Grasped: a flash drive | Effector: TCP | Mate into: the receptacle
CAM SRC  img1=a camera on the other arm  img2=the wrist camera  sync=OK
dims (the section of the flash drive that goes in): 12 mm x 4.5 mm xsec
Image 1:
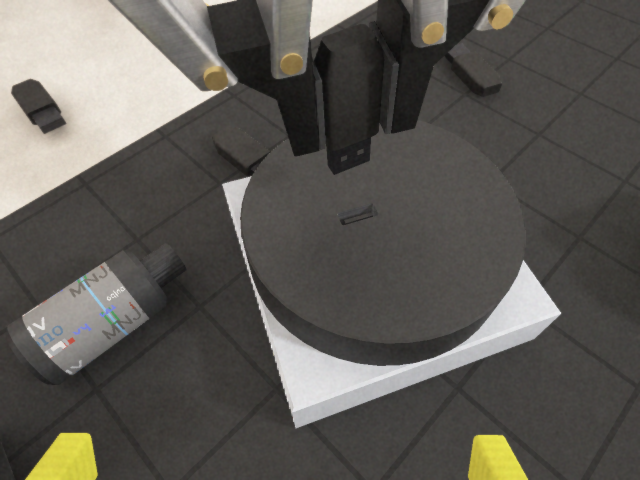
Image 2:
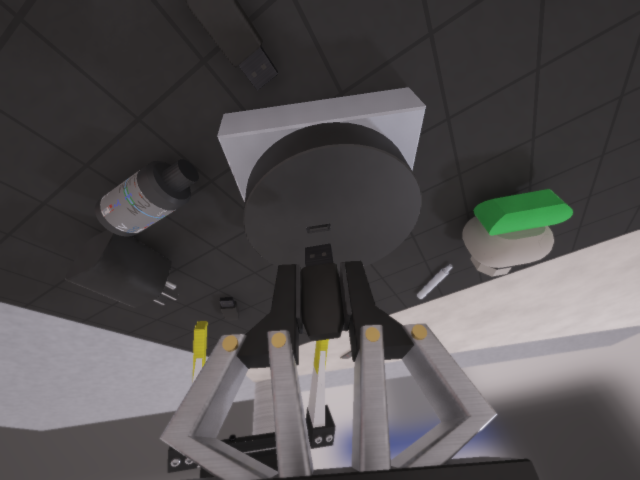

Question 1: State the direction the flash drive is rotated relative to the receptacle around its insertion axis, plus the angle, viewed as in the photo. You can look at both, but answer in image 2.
counterclockwise, 6°

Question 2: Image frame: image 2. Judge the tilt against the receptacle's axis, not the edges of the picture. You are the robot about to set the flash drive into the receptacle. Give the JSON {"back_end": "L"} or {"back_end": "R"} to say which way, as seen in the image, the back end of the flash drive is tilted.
{"back_end": "L"}

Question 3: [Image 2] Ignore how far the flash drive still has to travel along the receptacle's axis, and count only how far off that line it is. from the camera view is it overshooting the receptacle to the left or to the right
to the left

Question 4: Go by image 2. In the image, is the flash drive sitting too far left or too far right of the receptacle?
Left

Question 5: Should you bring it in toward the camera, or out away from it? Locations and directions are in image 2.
Out away from it

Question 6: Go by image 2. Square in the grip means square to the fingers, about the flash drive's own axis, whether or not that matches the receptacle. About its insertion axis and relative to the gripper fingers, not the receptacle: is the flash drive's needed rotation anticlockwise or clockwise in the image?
clockwise

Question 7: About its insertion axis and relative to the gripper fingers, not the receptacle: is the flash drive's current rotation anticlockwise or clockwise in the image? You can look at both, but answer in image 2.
anticlockwise

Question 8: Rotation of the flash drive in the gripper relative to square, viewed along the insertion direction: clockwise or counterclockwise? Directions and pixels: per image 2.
Counterclockwise
